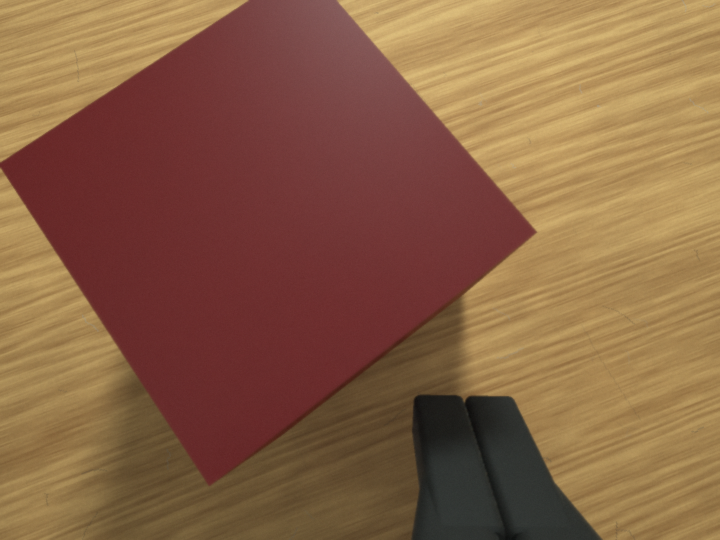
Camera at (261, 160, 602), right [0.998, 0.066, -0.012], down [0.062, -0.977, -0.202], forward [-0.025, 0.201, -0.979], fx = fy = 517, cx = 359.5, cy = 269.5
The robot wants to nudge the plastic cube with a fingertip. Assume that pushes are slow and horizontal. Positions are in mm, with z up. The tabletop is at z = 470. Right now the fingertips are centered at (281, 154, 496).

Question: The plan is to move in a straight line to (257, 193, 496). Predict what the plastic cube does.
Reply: It slides, and turns counterclockwise by about 25° (seen from above).

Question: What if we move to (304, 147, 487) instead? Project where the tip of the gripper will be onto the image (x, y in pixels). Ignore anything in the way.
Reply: (564, 454)

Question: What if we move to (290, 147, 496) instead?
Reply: (511, 455)

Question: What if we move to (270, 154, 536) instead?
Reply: (436, 434)

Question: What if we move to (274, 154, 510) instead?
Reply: (436, 420)

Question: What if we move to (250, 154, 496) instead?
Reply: (308, 405)

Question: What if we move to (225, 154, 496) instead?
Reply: (182, 396)
